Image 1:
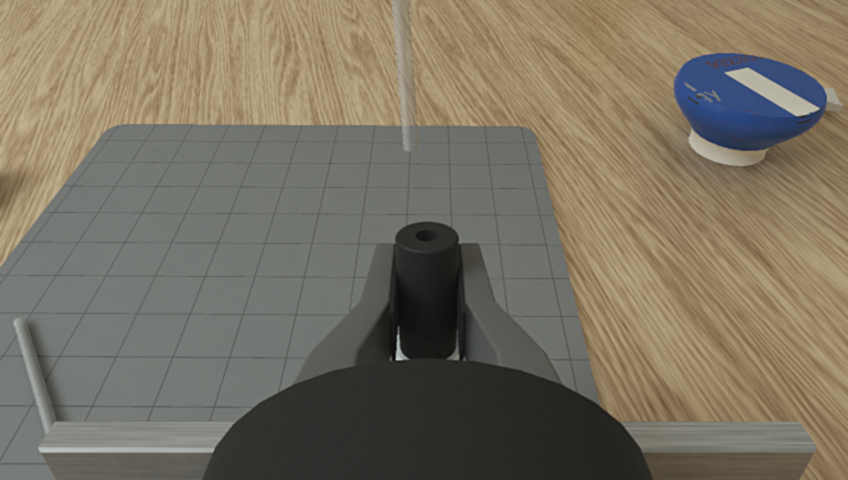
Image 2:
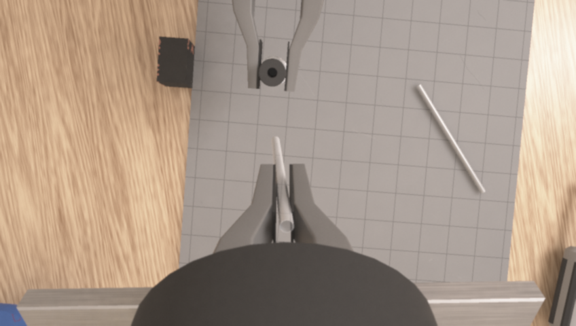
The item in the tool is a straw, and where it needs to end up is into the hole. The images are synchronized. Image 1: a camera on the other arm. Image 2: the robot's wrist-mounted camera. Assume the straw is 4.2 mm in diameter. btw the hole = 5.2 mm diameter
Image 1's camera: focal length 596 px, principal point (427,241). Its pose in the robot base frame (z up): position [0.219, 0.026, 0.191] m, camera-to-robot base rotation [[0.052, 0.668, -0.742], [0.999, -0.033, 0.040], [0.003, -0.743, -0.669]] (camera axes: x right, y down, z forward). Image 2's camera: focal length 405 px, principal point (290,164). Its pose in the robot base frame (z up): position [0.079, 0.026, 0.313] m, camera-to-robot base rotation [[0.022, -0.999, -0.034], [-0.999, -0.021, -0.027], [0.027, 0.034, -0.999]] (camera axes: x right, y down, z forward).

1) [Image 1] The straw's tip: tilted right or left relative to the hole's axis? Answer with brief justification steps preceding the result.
Tip at (411,148)
30 mm back along its center line: (402,30)
If it were straight, that would be at (408,31)
The difference has a component of 6.4 px left
At about 4.12 px/mm, that's 6.4 / 4.12 = 1.6 mm
Its rear end leans asin(1.6 / 30) = 3° that way, so its tip points right
=> Right
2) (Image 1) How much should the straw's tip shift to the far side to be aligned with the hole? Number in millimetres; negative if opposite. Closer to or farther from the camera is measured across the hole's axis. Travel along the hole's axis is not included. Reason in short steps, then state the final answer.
Tip at (411,148), hole at (426,235)
Gap along the axis ≈ 7.7 mm
Pushed straight in, it lands at (412,175)
Its miss has a component of 59.7 px to the far side
Scale that way ≈ 1.77 px/mm
Offset = 59.7 / 1.77 = 33.7 mm
=> -33.7
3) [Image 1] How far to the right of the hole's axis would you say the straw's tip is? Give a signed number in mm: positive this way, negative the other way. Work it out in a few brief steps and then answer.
Tip at (411,148), hole at (426,235)
Gap along the axis ≈ 7.7 mm
Pushed straight in, it lands at (412,175)
Its miss has a component of 13.5 px left
Scale that way ≈ 4.04 px/mm
Offset = 13.5 / 4.04 = 3.3 mm
=> -3.3
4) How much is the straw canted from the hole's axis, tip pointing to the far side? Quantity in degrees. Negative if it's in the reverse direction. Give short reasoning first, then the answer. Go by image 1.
If it were straight, the straw would be seen about 69° from end-on
It's seen about 73° from end-on
Its rear end leans 73 - 69 = 4° to the far side, so its tip points to the near side
=> -4
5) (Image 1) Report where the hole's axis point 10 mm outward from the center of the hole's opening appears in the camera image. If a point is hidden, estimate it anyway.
(426,194)
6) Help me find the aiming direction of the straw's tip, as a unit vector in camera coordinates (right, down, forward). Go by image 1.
[0.06, 0.90, 0.44]
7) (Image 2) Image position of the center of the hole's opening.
(272,72)
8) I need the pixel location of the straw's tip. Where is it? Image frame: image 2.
(275,140)
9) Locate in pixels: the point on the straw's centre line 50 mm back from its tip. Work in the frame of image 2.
(279,172)
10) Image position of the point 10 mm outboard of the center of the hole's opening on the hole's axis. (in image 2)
(271,73)
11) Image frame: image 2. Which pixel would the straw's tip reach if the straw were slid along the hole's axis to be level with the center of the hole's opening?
(275,137)
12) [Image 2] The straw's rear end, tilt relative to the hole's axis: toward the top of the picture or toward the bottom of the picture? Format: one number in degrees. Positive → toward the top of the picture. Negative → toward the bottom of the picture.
-4
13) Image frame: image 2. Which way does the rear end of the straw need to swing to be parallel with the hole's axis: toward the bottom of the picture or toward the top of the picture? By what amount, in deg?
Up, 4°
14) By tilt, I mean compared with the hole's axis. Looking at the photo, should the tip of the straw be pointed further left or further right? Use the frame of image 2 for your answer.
It should be pointed further right.
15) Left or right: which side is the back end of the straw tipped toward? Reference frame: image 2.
Right
